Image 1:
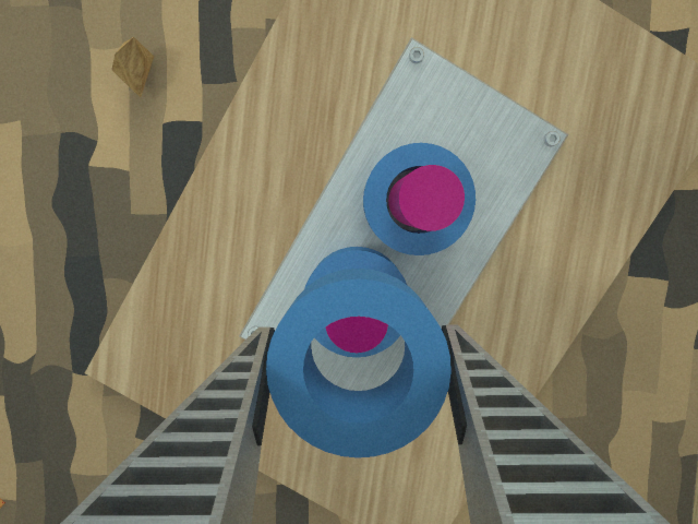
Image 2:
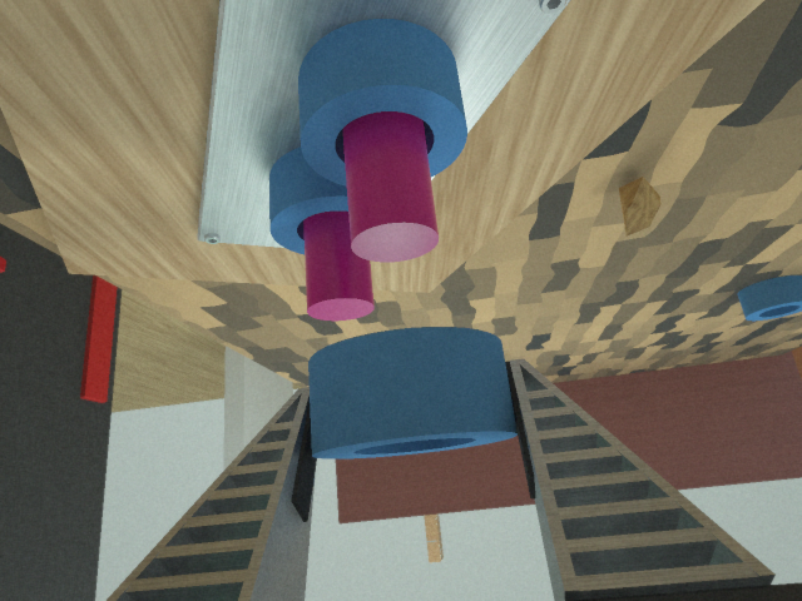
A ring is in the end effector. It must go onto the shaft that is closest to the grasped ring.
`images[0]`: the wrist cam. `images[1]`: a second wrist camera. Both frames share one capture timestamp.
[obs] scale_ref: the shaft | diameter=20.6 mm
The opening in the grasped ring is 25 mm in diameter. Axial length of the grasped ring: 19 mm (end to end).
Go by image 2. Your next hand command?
It's lined up and straight, so slide it straight on.
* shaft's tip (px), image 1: x=356, y=322
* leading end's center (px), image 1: x=358, y=345
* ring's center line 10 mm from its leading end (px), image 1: x=358, y=357
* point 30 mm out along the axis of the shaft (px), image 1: x=356, y=349
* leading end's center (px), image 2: x=405, y=355
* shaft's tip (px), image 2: x=395, y=243
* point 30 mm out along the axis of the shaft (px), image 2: x=408, y=369
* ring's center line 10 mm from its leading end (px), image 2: x=410, y=402
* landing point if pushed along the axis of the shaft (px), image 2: x=394, y=244
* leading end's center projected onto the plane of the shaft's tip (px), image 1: x=357, y=321

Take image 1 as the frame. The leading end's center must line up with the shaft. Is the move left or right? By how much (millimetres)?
0 mm
